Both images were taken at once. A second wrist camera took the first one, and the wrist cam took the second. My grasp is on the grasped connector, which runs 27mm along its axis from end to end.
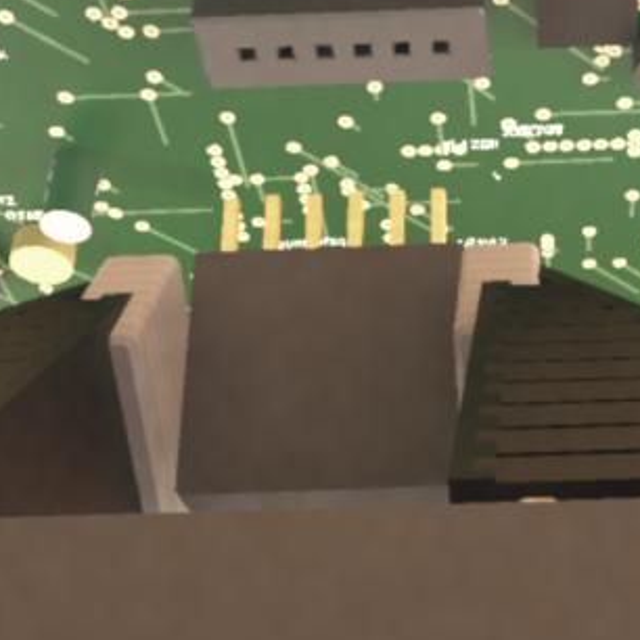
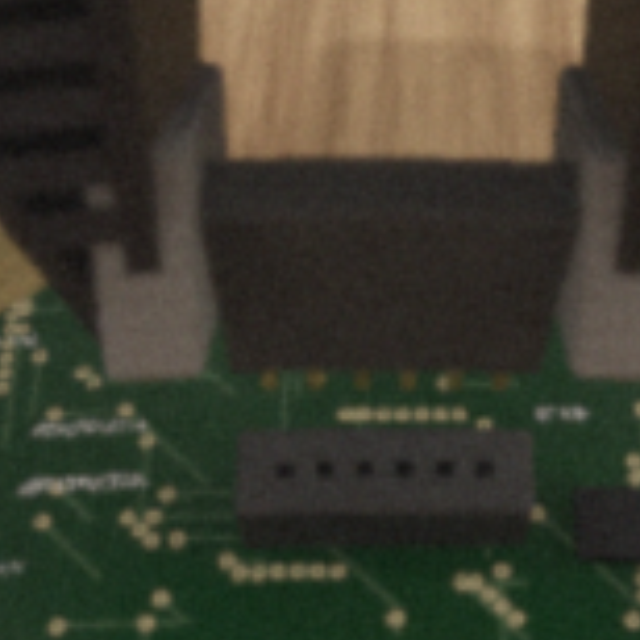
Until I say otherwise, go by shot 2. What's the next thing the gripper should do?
Tilt the grasped connector's tail end 7° further from the camera, pivoting on its leading end. Shift the grasped connector 1 mm further from the camera. Then slide it straight in.
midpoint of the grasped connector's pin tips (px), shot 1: (335, 196)
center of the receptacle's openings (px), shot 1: (343, 52)
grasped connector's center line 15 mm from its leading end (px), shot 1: (330, 354)
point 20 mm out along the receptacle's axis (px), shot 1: (330, 225)
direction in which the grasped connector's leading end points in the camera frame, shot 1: [-0.03, -0.91, 0.42]
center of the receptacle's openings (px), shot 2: (384, 467)
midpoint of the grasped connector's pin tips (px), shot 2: (385, 381)
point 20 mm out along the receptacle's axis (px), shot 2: (385, 339)
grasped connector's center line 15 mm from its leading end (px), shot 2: (387, 286)
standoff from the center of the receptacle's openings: 16 mm
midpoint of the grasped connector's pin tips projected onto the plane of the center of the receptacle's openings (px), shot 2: (384, 479)
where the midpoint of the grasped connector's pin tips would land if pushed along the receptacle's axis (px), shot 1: (345, 62)
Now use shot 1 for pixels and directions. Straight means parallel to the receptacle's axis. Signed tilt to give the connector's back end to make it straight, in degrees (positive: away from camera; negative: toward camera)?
-7°
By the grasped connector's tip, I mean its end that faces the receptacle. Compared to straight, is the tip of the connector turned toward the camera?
Yes
